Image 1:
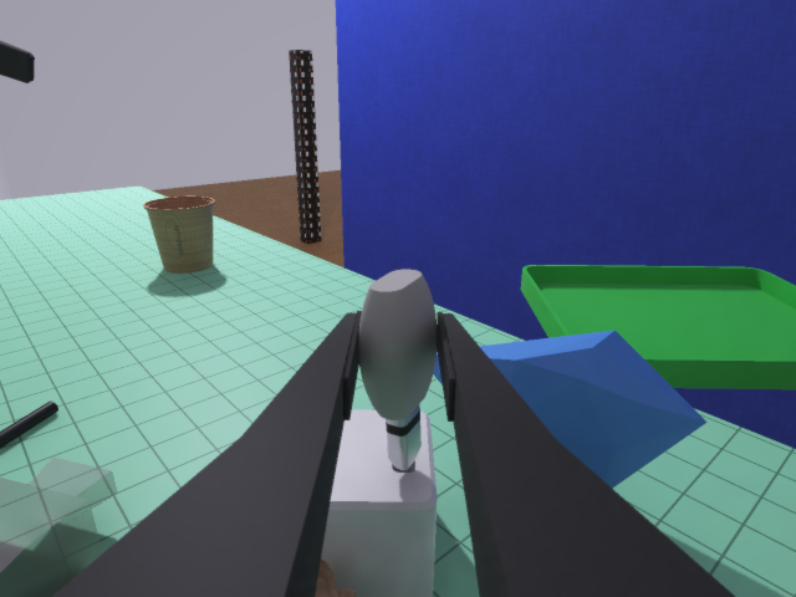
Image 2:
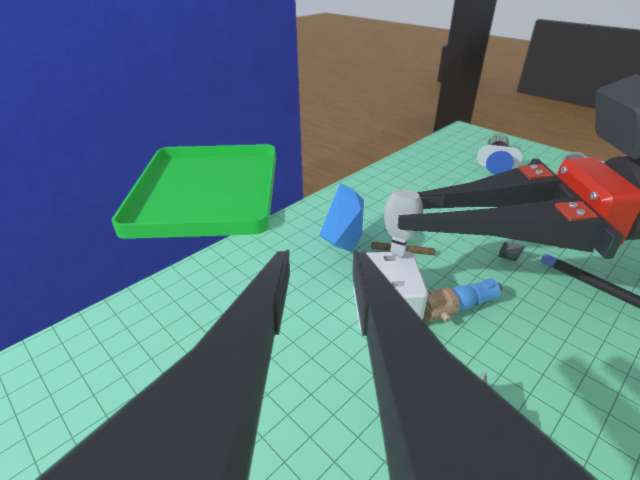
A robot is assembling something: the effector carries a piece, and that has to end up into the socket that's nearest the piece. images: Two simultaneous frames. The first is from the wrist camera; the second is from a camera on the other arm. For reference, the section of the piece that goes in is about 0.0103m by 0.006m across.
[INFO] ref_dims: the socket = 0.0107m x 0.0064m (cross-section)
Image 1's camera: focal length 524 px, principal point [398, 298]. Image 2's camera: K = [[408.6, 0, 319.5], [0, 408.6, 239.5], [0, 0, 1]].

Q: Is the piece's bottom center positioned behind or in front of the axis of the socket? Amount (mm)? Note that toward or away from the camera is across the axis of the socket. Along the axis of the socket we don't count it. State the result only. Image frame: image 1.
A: 4.3 mm in front
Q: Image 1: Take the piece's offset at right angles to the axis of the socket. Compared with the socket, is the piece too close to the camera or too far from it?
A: Too close
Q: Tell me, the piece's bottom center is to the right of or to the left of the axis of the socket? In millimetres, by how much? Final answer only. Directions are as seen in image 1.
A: 0.4 mm right
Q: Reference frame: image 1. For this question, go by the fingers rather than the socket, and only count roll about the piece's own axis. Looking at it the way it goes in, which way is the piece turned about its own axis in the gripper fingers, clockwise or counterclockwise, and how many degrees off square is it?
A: 28.6° clockwise
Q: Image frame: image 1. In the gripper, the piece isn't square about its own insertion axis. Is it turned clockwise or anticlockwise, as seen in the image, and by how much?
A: clockwise, 28.6°
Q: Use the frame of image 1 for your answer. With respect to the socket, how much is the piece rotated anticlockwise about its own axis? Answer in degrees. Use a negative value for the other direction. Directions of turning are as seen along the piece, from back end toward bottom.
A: -28.6
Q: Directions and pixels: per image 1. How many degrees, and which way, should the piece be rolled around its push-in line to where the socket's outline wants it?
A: 28.6° counterclockwise.
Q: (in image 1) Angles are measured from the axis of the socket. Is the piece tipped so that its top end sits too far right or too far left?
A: left
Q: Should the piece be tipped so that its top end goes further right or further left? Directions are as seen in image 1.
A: right
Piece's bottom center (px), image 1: [405, 461]
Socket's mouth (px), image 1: [404, 459]
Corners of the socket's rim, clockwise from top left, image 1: [392, 446], [415, 447], [416, 472], [392, 472]
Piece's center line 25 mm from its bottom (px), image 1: [401, 380]
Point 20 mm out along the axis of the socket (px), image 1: [404, 397]
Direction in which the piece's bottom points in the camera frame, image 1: [0.05, 0.93, 0.36]
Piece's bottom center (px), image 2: [397, 254]
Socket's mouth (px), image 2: [391, 257]
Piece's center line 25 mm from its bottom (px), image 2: [401, 227]
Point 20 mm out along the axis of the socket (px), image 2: [394, 235]
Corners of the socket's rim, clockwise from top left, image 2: [383, 255], [397, 254], [399, 260], [384, 261]
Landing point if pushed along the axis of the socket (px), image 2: [397, 257]
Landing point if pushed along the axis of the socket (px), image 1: [405, 469]
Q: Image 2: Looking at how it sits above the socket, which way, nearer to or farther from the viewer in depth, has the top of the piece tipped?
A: Toward the viewer
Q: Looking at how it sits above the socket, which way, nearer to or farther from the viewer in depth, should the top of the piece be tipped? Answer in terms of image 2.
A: Away from the viewer
